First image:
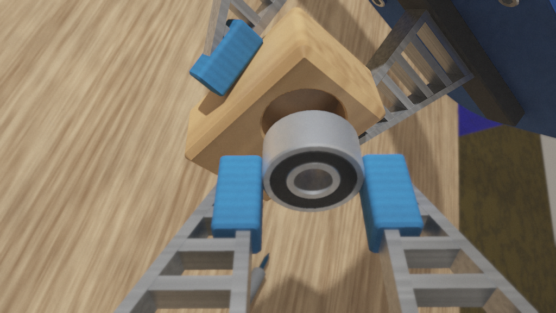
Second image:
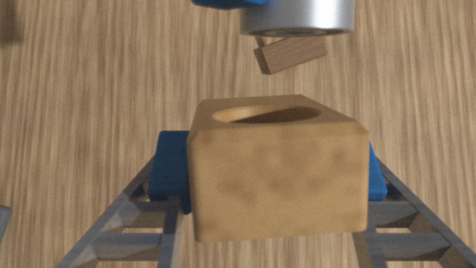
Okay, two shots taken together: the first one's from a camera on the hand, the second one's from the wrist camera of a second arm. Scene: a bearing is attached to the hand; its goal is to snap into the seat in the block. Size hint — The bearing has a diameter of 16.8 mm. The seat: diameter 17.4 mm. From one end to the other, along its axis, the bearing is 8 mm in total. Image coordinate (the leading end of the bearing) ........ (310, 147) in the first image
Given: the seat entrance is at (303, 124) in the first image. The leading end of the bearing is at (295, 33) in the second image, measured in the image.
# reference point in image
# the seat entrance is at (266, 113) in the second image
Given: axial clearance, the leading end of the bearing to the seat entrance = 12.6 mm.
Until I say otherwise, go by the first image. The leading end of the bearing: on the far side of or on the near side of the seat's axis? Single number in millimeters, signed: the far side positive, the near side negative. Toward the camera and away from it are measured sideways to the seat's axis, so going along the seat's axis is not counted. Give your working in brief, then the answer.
The first image: leading end at (310, 147), seat at (303, 124)
The second image: leading end at (295, 33), seat at (266, 113)
Let g be the gap along the axis, d the offset away from the first image's camera, and s the offset to the right in the first image
s ≈ 0.6 mm
In the first image it looks 4.2 mm out along the axis: 0.67 g + 0.75 d = 4.2
In the second image it looks 11.9 mm out along the axis: 0.99 g + 0.08 d - 0.14 s = 11.9
Solving: g = 12.6 mm, d = -5.6 mm
Answer: -5.6
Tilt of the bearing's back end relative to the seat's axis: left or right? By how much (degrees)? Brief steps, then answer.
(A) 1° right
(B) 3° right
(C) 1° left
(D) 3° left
Leading end at (310, 147)
10 mm back along its center line: (313, 191)
If it were straight, that would be at (317, 191)
The difference has a component of 3.8 px left
At about 6.29 px/mm, that's 3.8 / 6.29 = 0.6 mm
Its back end leans asin(0.6 / 10) = 3° that way, so its leading end points right
Answer: D
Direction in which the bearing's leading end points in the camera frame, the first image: [0.00, -0.71, 0.70]
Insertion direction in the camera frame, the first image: [-0.06, -0.71, 0.70]
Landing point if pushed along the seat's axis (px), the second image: (296, 115)
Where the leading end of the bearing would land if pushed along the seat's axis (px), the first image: (303, 102)
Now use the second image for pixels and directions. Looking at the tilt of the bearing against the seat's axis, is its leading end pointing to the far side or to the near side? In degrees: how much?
Near side, 3°
